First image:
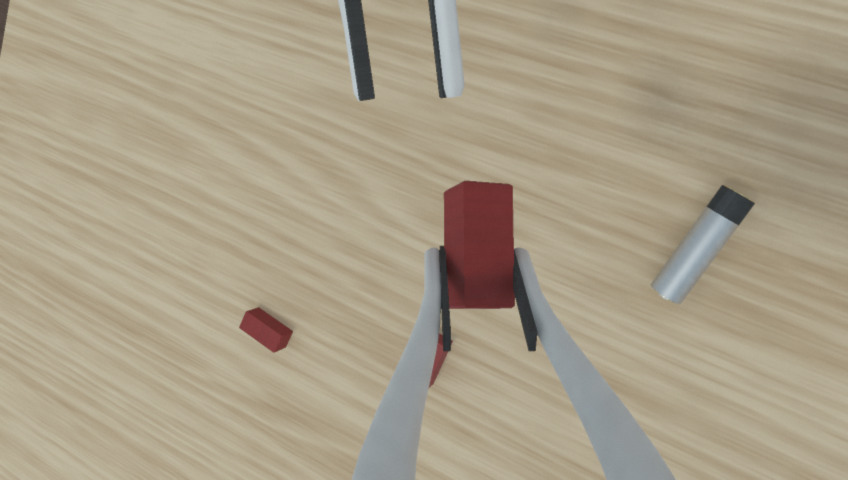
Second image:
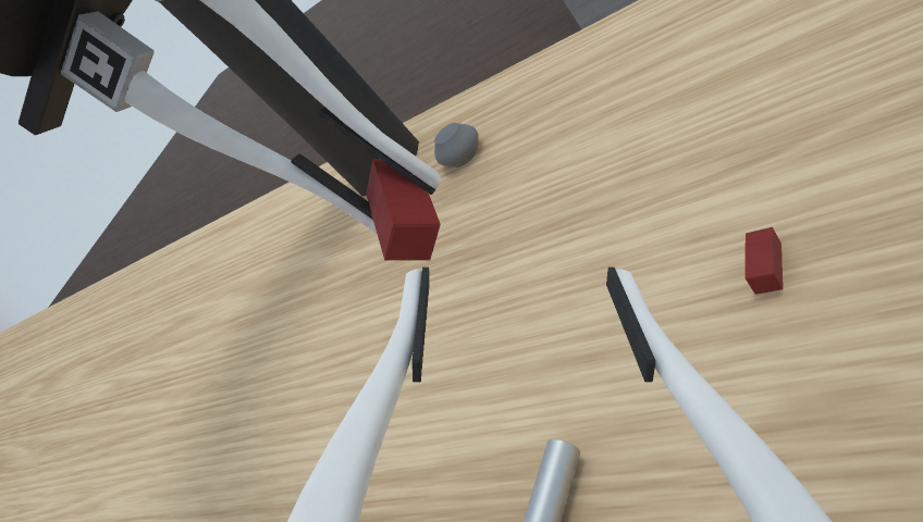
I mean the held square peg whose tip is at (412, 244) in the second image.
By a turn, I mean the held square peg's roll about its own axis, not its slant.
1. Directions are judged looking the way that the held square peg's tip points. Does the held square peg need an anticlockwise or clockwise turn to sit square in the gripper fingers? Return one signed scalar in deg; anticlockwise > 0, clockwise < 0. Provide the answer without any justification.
19.3
